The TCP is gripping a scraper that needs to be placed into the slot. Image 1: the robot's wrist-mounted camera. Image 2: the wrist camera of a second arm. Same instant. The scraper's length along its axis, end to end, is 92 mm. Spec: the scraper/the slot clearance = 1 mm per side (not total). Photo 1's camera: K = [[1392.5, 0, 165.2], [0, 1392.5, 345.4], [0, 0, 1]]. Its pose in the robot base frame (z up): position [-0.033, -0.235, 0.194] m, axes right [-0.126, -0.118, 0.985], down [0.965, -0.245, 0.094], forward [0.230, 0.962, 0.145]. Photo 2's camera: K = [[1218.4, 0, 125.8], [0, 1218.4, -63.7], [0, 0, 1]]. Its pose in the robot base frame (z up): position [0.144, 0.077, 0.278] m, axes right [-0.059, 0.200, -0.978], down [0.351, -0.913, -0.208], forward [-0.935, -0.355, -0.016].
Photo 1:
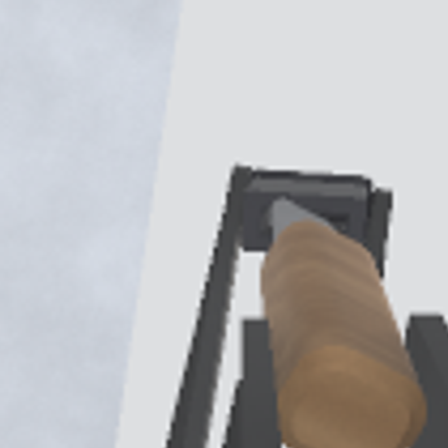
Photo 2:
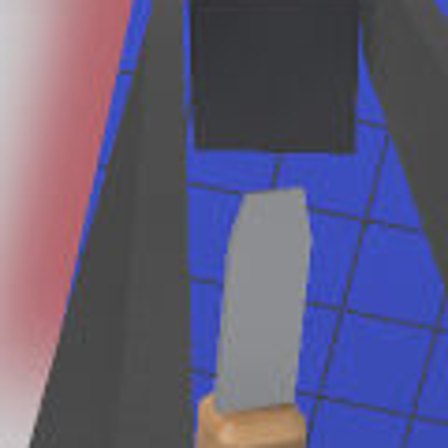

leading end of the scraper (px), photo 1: (303, 212)
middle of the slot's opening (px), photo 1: (303, 224)
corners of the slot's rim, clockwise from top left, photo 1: (263, 211), (345, 217), (343, 238), (262, 232)
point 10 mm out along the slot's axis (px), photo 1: (301, 232)
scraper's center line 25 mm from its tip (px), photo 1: (312, 251)
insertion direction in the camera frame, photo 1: [0.13, -0.21, 0.97]
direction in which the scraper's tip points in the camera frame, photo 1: [0.04, -0.32, 0.94]
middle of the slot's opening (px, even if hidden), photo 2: (274, 131)
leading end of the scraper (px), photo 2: (274, 190)
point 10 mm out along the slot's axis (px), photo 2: (275, 196)
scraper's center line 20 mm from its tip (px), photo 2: (262, 317)
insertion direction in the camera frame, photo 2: [-0.05, -0.94, -0.35]
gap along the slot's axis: 11 mm
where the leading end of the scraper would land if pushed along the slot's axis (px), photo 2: (274, 118)
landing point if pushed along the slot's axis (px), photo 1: (305, 204)
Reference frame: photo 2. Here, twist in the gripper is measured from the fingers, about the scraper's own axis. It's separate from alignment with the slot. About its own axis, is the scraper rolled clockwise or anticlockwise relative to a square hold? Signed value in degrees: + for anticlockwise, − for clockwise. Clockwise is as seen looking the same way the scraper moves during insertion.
-30
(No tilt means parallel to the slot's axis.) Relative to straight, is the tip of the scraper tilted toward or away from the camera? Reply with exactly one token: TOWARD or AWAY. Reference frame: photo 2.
AWAY
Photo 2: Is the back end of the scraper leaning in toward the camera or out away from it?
toward
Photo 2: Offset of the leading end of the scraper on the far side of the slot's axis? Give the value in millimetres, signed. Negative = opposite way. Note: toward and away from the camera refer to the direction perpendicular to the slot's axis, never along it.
4
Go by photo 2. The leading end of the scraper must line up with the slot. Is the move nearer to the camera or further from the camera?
nearer
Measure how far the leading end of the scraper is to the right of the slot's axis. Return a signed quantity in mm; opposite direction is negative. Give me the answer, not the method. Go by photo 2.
0
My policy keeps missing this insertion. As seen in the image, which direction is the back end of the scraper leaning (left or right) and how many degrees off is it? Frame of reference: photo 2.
Left, 6 degrees
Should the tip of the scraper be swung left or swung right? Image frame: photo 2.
It should be swung left.
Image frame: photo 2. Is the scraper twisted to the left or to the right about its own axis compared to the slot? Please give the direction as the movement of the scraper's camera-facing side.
right
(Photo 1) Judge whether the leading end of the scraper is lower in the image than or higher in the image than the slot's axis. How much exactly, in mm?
higher, 4 mm
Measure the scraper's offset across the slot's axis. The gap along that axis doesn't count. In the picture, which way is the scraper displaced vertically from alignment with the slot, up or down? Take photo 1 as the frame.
Up
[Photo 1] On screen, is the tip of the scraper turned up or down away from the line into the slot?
up
